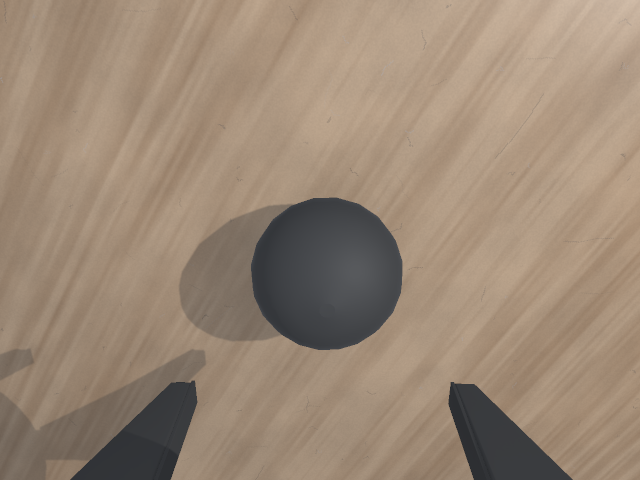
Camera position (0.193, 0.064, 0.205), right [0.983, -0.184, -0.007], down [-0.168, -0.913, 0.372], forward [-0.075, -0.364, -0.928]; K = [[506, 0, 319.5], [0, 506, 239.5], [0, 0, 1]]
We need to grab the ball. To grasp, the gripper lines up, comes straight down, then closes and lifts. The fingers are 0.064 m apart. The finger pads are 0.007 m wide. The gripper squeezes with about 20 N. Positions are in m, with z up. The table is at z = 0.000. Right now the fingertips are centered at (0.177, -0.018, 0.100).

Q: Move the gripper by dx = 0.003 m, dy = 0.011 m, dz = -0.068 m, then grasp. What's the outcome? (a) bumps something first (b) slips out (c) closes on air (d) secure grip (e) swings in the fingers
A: d

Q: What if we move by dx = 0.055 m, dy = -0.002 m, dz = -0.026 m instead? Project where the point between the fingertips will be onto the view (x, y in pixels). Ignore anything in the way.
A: (509, 313)

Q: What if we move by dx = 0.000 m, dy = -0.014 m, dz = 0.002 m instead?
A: (332, 438)

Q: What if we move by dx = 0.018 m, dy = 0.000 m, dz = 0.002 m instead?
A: (395, 387)
